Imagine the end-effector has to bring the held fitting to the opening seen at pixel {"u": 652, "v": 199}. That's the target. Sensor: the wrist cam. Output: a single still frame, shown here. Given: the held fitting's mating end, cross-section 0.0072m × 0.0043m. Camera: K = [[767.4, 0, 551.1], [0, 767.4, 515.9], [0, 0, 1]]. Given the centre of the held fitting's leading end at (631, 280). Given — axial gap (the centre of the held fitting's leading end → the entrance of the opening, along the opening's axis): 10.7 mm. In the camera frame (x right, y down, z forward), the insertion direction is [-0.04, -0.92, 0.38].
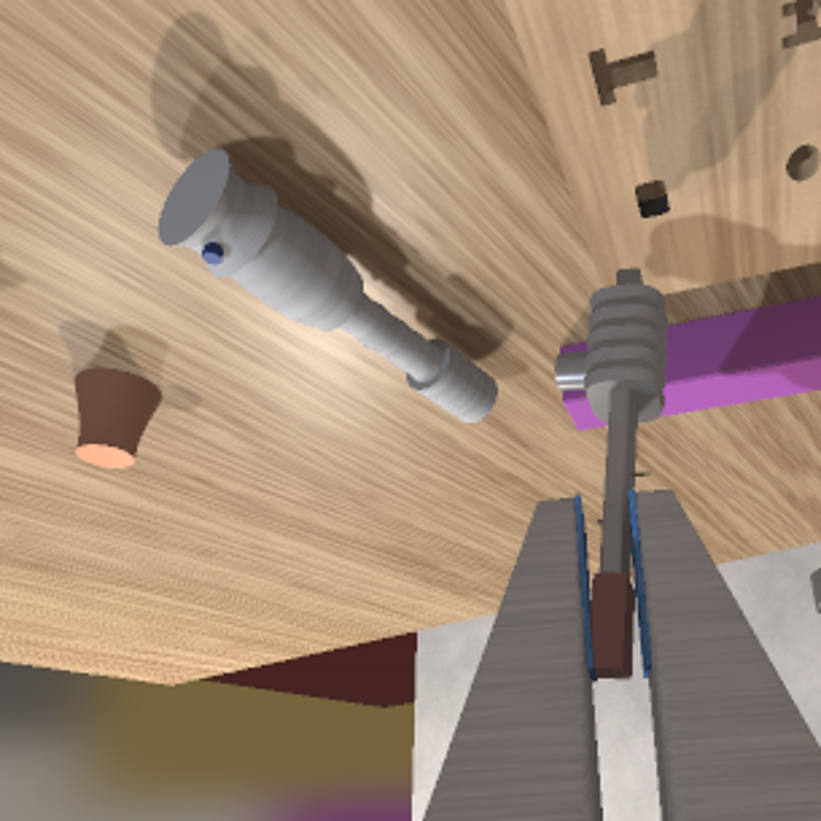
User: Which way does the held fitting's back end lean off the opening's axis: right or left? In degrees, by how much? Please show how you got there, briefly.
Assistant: Tip at (631, 280)
50 mm back along its center line: (617, 540)
If it were straight, that would be at (656, 537)
The difference has a component of 39.4 px left
At about 6.37 px/mm, that's 39.4 / 6.37 = 6.2 mm
Its back end leans asin(6.2 / 50) = 7° that way, so its tip points right
Answer: Left, 7 deg
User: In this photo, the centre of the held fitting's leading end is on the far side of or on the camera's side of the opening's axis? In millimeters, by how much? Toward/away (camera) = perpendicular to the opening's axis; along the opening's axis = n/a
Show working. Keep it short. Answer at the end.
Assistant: Tip at (631, 280), opening at (652, 199)
Gap along the axis ≈ 10.7 mm
Pushed straight in, it lands at (626, 234)
Its miss has a component of 30.7 px away from the camera
Scale that way ≈ 4.01 px/mm
Offset = 30.7 / 4.01 = 7.7 mm
Answer: Far side, 7.7 mm
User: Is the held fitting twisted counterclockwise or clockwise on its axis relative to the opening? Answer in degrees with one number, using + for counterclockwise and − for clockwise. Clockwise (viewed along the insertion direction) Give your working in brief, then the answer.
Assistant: Across its tip, its midline runs from (619, 281) to (642, 279)
Matched to the opening, that would run from (619, 282) to (642, 279)
So it's rolled about 2° clockwise
Answer: -2
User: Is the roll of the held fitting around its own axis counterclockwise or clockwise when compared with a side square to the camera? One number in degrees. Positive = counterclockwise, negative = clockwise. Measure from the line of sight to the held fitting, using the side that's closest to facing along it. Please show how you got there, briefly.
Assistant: Across its tip, its midline runs from (619, 281) to (642, 279)
Square to the camera, that would run from (619, 280) to (642, 281)
So it's rolled about 10° counterclockwise
Answer: 10
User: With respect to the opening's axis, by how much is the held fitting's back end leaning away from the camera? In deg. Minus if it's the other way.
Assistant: 1
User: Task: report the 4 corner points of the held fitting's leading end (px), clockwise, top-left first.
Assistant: (616, 269), (640, 266), (645, 292), (622, 294)
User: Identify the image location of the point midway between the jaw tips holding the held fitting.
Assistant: (605, 508)
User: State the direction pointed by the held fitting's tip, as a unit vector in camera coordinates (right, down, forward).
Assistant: [0.08, -0.93, 0.35]
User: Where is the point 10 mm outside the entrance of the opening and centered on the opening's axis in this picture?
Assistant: (657, 244)
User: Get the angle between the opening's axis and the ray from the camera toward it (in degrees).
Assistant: 46 deg
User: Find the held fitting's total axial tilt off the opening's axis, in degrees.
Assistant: 7 deg
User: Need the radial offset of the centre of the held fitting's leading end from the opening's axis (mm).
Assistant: 9.3 mm
